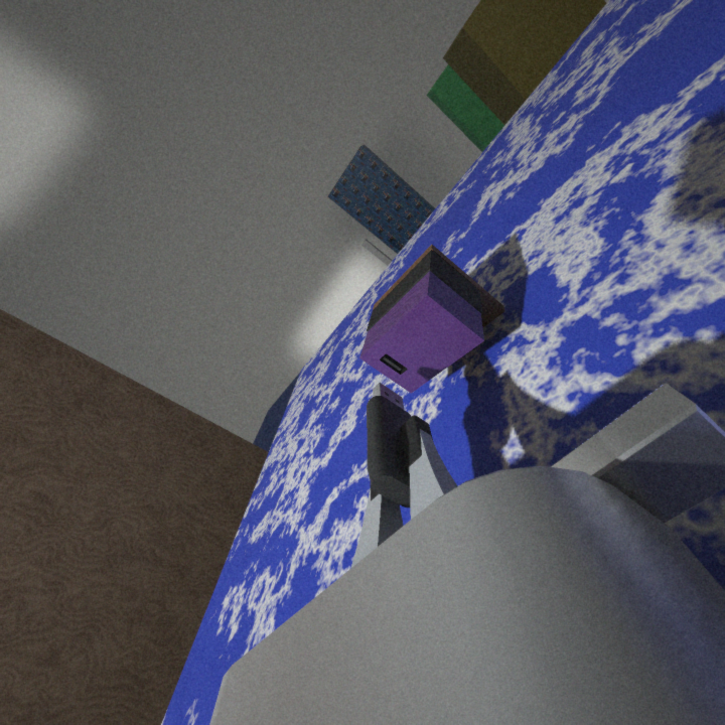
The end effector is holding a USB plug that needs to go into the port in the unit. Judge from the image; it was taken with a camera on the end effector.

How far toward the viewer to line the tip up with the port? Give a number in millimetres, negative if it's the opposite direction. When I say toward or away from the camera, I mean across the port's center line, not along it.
-1.1
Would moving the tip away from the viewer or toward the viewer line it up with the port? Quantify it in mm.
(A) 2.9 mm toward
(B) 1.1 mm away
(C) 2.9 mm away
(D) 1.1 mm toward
B
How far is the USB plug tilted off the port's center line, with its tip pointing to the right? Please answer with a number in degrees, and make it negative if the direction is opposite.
-9
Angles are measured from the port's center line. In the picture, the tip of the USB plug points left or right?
left
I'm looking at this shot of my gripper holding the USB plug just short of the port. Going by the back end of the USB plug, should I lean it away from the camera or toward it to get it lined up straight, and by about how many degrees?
Away from the camera, 14°
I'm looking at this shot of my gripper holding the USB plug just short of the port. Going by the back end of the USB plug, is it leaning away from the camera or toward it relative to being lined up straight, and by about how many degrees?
Toward the camera, 14°
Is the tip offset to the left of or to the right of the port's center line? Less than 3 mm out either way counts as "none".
none
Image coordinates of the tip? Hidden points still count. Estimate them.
(387, 393)
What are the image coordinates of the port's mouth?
(393, 364)
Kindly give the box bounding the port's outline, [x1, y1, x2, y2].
[378, 353, 408, 374]
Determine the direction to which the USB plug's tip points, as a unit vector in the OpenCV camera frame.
[-0.01, -0.46, 0.89]
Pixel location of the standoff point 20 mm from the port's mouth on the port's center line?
(387, 397)
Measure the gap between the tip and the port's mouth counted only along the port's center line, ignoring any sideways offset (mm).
18.7
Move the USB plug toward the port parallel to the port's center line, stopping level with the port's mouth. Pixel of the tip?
(393, 362)
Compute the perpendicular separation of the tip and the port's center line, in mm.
1.1
